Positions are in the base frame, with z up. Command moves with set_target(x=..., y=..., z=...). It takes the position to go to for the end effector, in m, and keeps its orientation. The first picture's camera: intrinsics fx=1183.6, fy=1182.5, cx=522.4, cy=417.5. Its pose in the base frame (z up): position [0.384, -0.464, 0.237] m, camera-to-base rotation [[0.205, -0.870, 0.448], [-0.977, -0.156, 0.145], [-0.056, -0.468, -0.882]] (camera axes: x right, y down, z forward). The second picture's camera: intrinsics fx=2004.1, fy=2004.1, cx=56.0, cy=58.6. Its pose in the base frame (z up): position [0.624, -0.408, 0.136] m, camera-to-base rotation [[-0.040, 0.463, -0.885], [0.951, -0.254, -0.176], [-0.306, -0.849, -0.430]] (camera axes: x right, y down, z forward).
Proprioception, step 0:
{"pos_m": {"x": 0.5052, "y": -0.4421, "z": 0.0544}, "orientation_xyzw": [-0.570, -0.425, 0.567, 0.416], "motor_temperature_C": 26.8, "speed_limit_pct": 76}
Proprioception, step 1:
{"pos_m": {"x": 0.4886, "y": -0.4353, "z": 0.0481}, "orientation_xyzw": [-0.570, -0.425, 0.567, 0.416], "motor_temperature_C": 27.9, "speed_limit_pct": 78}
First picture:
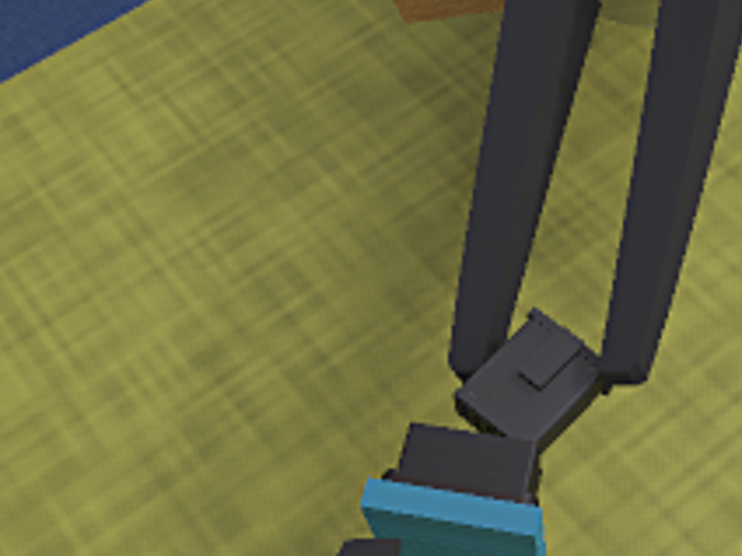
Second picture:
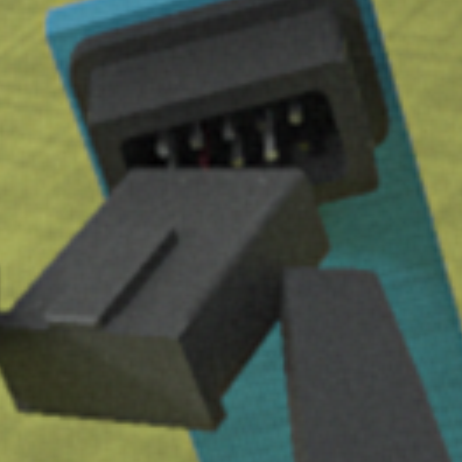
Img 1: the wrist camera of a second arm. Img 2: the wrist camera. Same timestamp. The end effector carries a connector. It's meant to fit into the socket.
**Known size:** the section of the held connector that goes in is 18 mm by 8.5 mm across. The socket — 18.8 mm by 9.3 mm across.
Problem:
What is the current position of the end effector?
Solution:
{"x": 0.4886, "y": -0.4353, "z": 0.0481}
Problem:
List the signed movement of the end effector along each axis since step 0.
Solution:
{"x": -0.0166, "y": 0.0068, "z": -0.0063}
